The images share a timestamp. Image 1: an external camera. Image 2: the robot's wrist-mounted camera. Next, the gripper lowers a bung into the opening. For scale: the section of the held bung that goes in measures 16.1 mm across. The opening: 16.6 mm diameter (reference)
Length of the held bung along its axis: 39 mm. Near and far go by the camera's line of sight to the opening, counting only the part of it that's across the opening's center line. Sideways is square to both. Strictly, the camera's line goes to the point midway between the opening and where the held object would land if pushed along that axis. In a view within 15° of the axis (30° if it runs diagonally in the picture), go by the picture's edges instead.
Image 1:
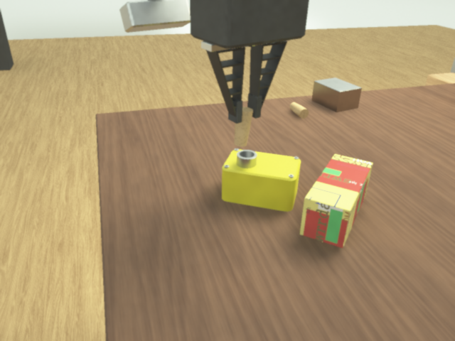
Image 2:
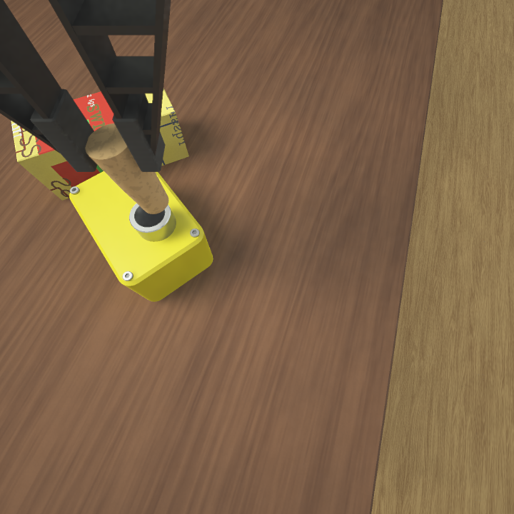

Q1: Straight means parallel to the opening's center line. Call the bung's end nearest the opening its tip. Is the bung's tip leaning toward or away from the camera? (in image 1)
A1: It's leaning toward the camera.
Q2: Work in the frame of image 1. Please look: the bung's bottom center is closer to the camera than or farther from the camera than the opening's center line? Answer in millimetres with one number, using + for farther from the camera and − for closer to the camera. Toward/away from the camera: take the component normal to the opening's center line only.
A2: -3.9
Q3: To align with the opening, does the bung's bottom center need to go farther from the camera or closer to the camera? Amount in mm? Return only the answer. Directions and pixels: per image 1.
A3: 3.9 mm farther
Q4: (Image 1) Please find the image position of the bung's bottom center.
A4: x=240, y=144
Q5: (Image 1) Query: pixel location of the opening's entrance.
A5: x=246, y=154
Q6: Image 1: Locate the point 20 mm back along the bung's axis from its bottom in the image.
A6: x=242, y=126
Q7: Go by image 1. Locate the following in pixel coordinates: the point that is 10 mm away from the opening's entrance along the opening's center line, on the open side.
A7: x=247, y=145
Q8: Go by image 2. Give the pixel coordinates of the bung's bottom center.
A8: x=155, y=202
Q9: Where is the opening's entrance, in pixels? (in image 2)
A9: x=149, y=213
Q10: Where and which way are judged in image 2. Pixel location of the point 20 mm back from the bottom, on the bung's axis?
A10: x=135, y=175
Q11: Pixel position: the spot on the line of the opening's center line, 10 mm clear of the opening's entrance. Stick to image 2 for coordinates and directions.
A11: x=142, y=203
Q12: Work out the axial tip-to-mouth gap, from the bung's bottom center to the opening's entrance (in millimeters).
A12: 13.6
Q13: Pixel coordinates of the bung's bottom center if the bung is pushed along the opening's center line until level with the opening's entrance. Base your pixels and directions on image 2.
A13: x=164, y=216
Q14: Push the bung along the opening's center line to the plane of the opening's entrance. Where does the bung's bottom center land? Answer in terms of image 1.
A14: x=239, y=155
